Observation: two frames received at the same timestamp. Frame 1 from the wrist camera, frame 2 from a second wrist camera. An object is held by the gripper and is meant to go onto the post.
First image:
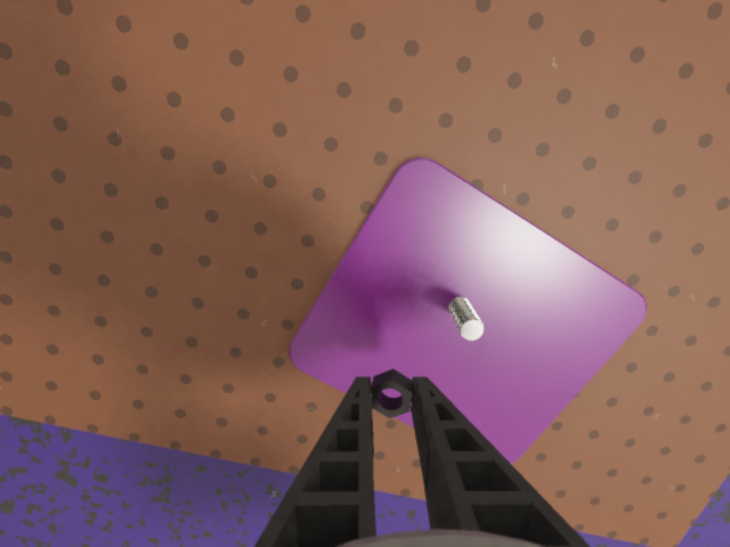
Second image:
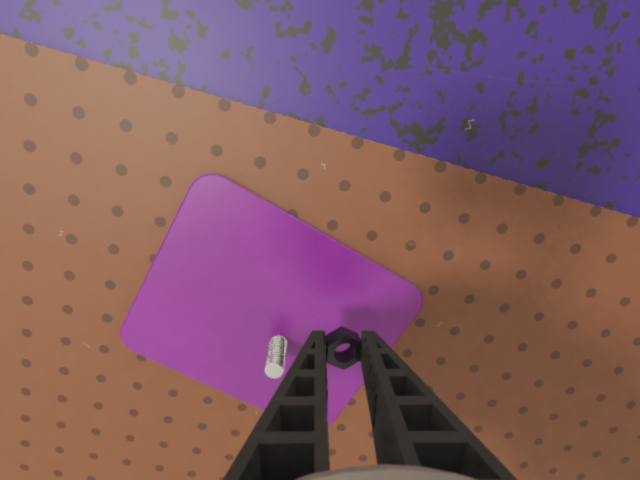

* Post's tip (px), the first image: (472, 330)
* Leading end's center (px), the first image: (392, 387)
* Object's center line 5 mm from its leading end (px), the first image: (391, 396)
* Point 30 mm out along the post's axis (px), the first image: (500, 382)
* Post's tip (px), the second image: (274, 371)
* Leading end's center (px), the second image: (340, 342)
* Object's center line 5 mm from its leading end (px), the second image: (343, 350)
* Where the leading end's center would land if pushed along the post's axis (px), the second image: (339, 333)
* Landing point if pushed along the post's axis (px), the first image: (391, 377)
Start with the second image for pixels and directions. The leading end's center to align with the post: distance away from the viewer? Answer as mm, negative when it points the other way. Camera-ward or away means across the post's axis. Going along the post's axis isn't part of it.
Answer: 18.9
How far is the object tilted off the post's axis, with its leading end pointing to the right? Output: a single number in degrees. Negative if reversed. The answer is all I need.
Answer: -10
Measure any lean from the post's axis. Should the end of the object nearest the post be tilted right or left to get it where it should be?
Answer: right
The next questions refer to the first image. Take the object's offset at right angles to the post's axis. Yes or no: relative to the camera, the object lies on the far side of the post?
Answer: Yes
